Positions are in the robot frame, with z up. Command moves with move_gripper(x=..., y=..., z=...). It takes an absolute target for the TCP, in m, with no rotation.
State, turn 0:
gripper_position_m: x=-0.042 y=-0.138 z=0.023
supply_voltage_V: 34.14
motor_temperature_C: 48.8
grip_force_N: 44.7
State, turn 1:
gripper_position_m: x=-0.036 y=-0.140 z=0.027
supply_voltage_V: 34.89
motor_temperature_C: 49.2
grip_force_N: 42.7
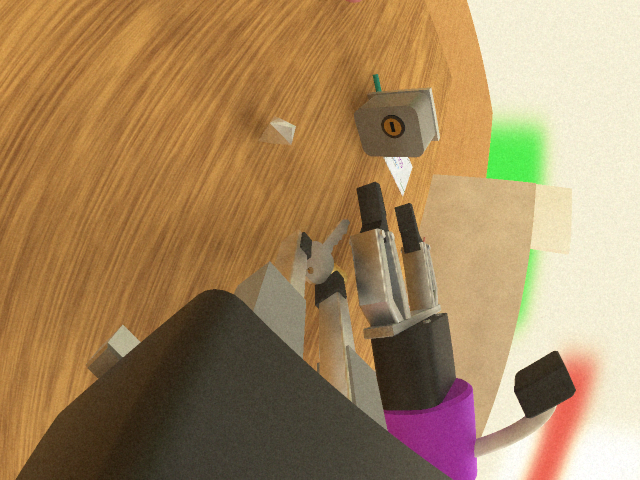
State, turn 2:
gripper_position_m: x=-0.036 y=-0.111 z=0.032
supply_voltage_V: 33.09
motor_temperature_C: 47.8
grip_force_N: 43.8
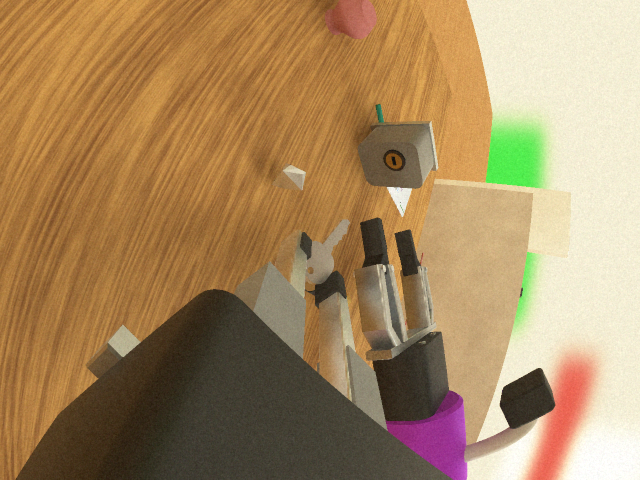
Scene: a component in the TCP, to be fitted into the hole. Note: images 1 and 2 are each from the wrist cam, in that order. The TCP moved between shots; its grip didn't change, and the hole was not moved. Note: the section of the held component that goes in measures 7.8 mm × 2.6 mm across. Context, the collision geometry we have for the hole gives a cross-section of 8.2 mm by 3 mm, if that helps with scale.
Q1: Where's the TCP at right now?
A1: x=-0.036 y=-0.111 z=0.032
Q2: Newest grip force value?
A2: 43.8 N
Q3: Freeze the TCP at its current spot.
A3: move_gripper(x=-0.036, y=-0.111, z=0.032)
